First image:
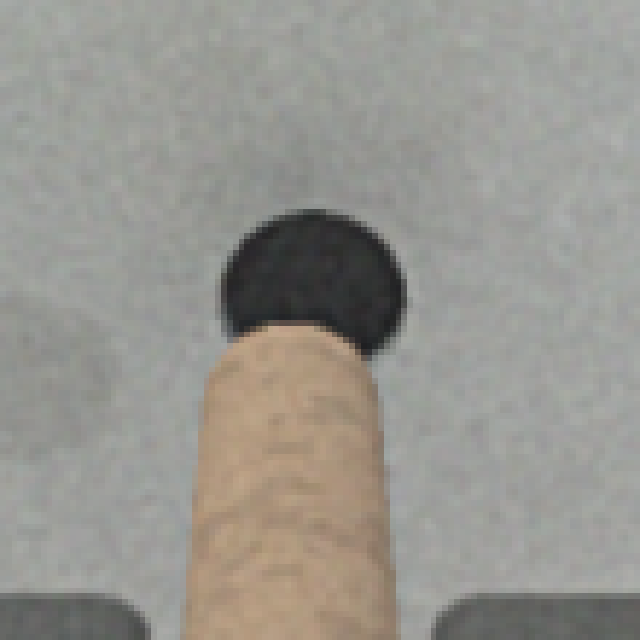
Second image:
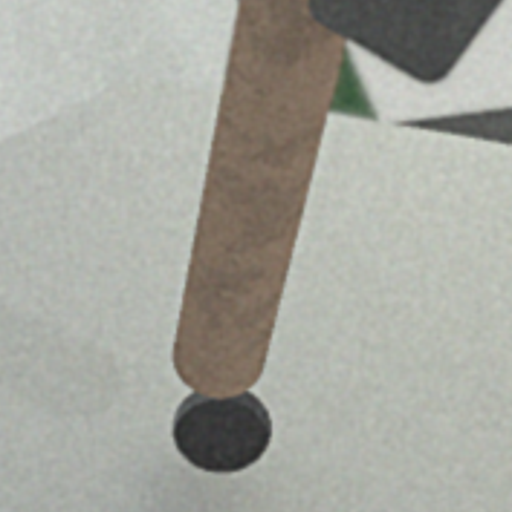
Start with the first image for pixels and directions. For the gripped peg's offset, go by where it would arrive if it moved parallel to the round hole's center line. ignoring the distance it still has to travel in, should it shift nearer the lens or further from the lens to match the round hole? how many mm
nearer the lens, 1.1 mm
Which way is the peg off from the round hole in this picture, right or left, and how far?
Left, 0.6 mm
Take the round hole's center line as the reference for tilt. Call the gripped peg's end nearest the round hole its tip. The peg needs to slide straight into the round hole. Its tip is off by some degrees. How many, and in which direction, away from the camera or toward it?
3 degrees, away from the camera.
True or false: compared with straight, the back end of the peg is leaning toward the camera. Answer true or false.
true
